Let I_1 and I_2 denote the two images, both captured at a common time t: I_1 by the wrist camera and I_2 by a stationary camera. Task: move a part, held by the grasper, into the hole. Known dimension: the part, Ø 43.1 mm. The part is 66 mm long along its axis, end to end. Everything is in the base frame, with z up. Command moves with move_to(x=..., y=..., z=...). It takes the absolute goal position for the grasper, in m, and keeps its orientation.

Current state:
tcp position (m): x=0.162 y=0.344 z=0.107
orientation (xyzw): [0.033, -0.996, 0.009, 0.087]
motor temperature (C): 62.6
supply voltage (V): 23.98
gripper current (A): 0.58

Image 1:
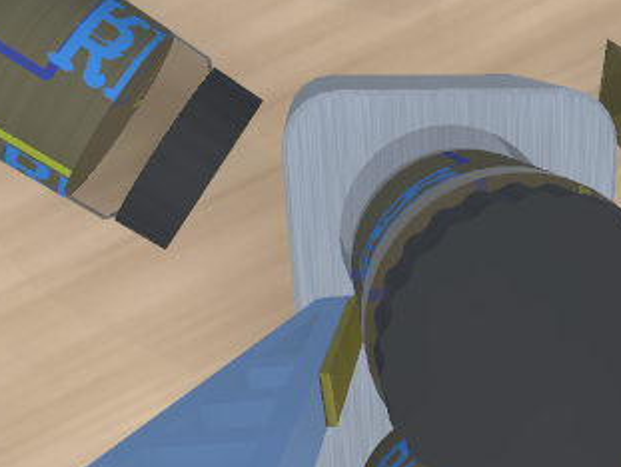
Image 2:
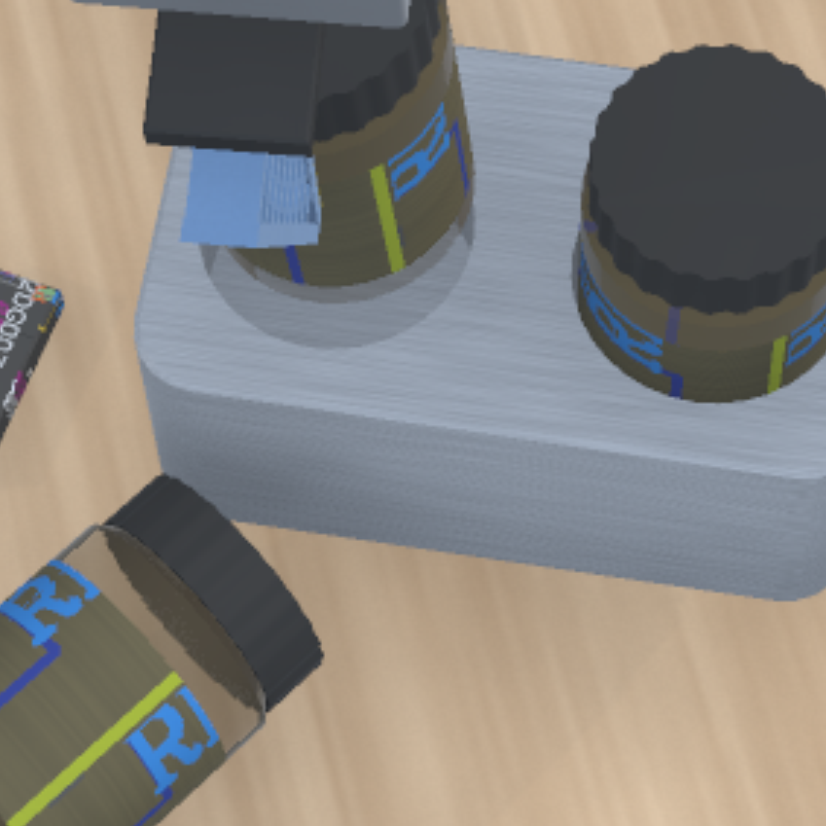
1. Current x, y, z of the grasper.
x=0.162 y=0.344 z=0.107

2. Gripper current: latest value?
0.58 A

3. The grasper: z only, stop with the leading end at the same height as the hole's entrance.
move_to(x=0.162, y=0.344, z=0.095)
